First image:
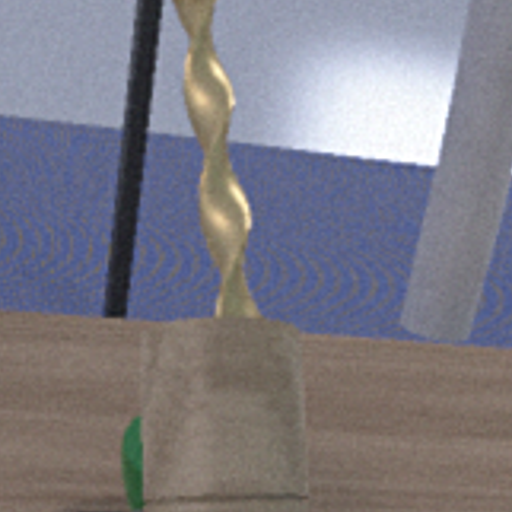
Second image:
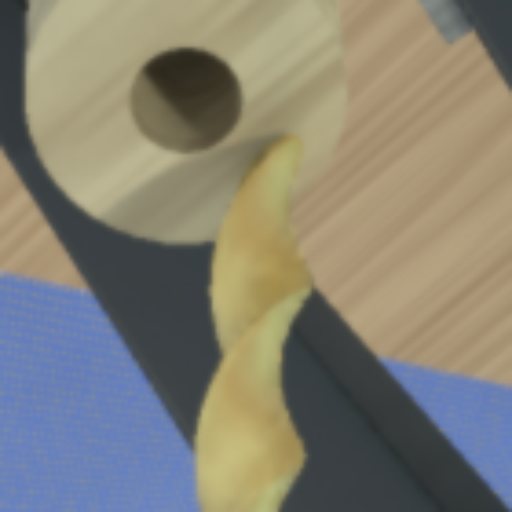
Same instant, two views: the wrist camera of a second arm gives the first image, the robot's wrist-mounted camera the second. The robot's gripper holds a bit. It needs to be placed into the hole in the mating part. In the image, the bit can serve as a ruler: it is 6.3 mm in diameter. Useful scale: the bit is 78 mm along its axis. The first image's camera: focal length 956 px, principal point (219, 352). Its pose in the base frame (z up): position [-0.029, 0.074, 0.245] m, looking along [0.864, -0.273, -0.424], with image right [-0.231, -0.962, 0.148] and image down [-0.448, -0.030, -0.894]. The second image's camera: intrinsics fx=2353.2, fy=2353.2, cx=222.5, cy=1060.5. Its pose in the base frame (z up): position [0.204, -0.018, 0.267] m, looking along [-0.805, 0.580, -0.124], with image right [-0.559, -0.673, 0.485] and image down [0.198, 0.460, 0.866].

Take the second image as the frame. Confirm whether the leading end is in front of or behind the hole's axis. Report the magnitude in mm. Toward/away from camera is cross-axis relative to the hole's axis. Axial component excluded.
4.9 mm behind
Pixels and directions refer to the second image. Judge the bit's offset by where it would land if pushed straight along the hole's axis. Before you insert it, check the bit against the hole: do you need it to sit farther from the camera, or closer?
Closer
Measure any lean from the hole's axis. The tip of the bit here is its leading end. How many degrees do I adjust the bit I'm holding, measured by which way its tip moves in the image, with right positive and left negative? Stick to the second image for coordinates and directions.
-5°
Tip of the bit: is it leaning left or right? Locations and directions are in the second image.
Right.
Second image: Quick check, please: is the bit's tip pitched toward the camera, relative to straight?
Yes
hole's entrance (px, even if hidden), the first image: (221, 336)
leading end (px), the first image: (238, 319)
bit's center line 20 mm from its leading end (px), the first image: (217, 163)
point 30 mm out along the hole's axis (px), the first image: (215, 116)
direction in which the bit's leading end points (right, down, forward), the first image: [0.12, 0.97, -0.22]
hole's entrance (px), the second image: (186, 101)
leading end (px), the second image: (270, 171)
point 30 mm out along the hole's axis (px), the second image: (196, 403)
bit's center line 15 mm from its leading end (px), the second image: (259, 323)
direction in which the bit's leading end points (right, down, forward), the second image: [0.06, -0.82, 0.57]
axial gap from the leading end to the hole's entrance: 0.4 mm
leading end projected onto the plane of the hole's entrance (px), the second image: (270, 167)
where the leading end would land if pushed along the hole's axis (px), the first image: (238, 322)
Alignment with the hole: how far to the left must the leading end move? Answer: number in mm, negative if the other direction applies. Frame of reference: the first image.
+2.2
